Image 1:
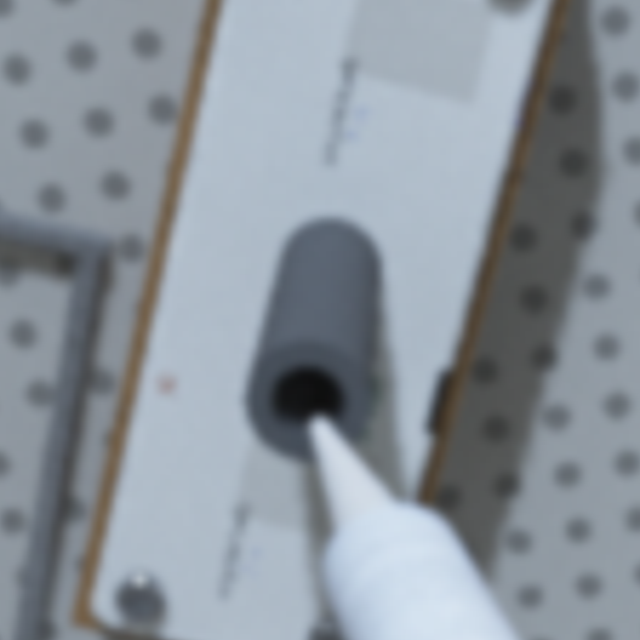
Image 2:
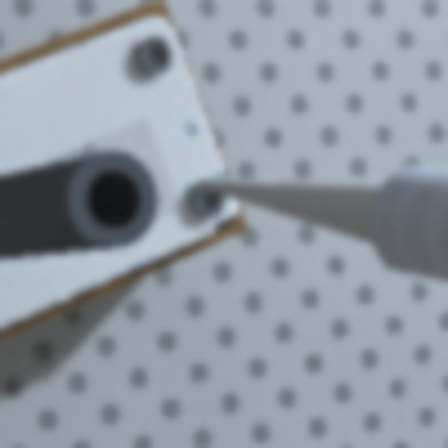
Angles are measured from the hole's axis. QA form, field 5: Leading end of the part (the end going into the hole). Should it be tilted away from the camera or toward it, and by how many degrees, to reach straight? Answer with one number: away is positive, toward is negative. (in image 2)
5°
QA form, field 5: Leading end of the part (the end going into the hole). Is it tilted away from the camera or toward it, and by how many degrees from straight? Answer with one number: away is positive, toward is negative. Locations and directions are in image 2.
-5°
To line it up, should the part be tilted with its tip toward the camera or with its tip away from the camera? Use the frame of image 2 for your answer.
Tilt it 5° with its tip away from the camera.
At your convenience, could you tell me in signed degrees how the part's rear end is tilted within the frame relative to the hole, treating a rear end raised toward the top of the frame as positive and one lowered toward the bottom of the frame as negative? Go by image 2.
-11°
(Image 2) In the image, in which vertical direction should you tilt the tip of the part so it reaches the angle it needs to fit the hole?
Down
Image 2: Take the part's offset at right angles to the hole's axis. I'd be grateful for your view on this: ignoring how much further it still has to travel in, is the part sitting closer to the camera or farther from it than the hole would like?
farther
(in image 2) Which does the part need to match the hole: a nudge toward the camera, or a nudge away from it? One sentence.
It needs a nudge toward the camera.
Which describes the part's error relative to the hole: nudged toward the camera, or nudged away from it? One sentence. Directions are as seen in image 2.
It's nudged away from the camera.
